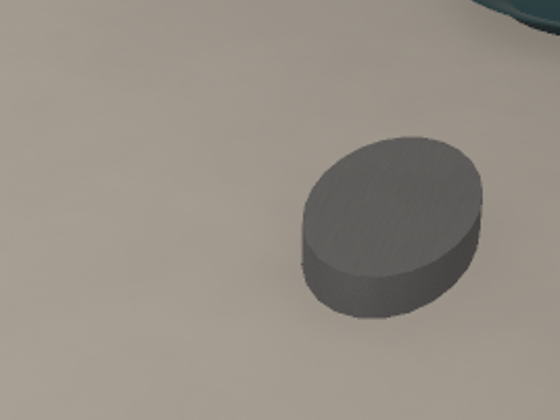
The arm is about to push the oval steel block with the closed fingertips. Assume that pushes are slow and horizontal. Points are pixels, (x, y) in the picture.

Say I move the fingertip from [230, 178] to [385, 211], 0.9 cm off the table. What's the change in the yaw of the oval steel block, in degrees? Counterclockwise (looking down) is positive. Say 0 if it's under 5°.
0
